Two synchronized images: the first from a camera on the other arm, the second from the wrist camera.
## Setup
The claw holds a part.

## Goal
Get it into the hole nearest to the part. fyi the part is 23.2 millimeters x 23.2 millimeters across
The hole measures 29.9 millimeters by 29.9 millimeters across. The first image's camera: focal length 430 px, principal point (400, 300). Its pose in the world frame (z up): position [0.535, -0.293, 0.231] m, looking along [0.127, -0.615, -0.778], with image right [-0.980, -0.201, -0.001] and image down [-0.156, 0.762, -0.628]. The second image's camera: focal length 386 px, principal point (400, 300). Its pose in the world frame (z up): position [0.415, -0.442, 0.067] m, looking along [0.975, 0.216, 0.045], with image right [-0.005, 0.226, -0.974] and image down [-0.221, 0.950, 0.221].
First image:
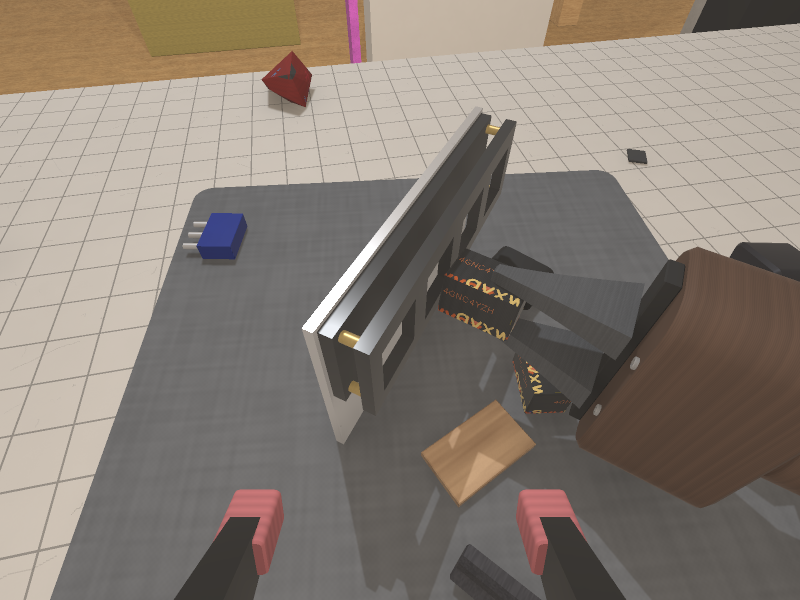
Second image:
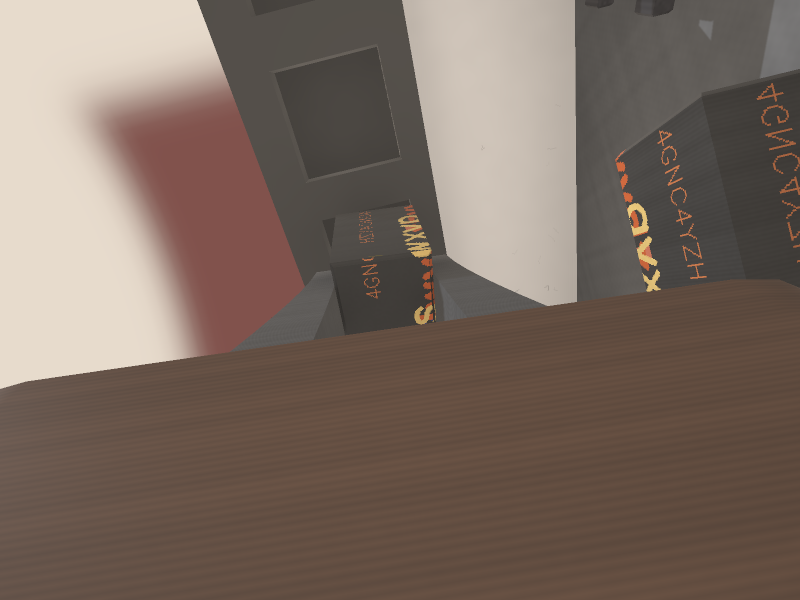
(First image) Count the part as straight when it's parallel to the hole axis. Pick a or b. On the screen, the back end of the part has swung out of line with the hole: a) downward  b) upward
a
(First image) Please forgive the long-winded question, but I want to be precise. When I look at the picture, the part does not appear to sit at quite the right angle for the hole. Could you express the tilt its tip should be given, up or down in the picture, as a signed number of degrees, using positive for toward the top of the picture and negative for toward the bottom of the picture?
-3.7°
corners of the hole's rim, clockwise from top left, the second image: (318, 221), (409, 199), (427, 283), (344, 302)
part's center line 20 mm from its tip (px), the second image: (382, 272)
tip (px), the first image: (450, 278)
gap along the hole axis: 4.3 mm
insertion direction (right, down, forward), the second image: [-0.06, -0.46, 0.89]
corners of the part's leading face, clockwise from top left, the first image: (463, 249), (456, 282), (437, 307), (444, 275)
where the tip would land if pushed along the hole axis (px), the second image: (378, 240)
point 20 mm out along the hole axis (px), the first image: (479, 293)
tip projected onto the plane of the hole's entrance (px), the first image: (442, 275)
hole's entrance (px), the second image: (375, 253)
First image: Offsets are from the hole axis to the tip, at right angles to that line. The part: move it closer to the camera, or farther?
Closer
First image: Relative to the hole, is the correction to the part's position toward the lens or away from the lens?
Toward the lens
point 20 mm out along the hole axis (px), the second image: (375, 278)
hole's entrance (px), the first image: (439, 278)
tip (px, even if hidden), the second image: (378, 244)
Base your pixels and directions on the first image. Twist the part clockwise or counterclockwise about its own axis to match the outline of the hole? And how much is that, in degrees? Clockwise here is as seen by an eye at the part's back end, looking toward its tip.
6.3° counterclockwise
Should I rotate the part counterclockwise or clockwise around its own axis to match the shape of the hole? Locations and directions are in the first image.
counterclockwise
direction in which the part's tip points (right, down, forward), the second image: [-0.10, -0.50, 0.86]
